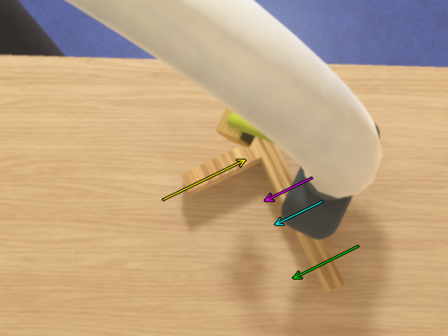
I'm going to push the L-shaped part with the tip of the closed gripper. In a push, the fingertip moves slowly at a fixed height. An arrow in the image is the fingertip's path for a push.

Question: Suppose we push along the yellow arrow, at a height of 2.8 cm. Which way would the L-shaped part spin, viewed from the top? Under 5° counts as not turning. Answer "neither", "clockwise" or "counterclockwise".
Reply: clockwise
